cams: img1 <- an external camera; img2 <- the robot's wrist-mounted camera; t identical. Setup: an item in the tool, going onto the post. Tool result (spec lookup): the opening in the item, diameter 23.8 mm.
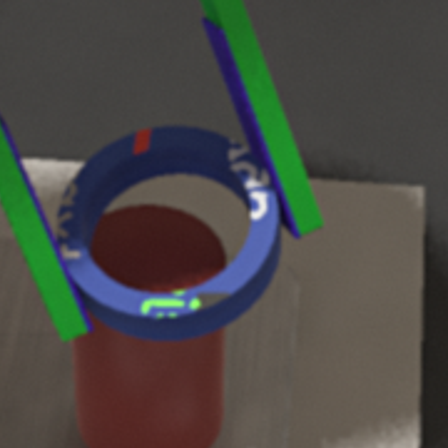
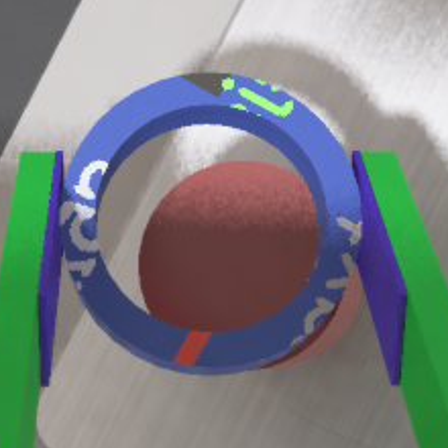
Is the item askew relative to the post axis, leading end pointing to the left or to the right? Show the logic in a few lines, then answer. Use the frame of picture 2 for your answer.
Leading end at [207, 231]
10 mm back along its center line: [212, 210]
If it were straight, that would be at [193, 224]
The difference has a component of 18.7 px to the right
At about 9.85 px/mm, that's 18.7 / 9.85 = 1.9 mm
Its rear end leans asin(1.9 / 10) = 11° that way, so its leading end points to the left
So: Left

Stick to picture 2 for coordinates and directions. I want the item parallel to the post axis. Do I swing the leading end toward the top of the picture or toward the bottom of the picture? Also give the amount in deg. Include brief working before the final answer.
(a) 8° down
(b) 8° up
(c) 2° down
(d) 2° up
Leading end at [207, 231]
10 mm back along its center line: [212, 210]
If it were straight, that would be at [193, 224]
The difference has a component of 13.5 px toward the top of the picture
At about 9.93 px/mm, that's 13.5 / 9.93 = 1.4 mm
Its rear end leans asin(1.4 / 10) = 8° that way, so its leading end points toward the bottom of the picture
So: b

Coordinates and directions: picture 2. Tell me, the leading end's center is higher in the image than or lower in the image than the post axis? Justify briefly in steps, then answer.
Leading end at [207, 231], post at [241, 264]
Gap along the axis ≈ 5.8 mm
Pushed straight on, it lands at [215, 235]
Its miss has a component of 29.7 px toward the top of the picture
Scale that way ≈ 9.05 px/mm
Offset = 29.7 / 9.05 = 3.3 mm
So: Higher

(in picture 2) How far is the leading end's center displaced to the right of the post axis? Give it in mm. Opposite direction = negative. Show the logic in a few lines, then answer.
Leading end at [207, 231], post at [241, 264]
Gap along the axis ≈ 5.8 mm
Pushed straight on, it lands at [215, 235]
Its miss has a component of 25.6 px to the left
Scale that way ≈ 8.99 px/mm
Offset = 25.6 / 8.99 = 2.8 mm
So: -2.8
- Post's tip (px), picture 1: [146, 262]
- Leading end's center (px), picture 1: [173, 245]
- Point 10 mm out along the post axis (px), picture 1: [145, 215]
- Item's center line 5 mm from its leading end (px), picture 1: [168, 227]
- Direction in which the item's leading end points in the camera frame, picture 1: [0.10, 0.50, 0.86]
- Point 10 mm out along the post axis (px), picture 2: [229, 259]
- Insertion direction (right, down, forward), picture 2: [0.19, 0.10, 0.98]
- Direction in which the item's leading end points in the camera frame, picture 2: [0.00, 0.24, 0.97]
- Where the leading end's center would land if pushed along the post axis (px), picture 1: [173, 272]
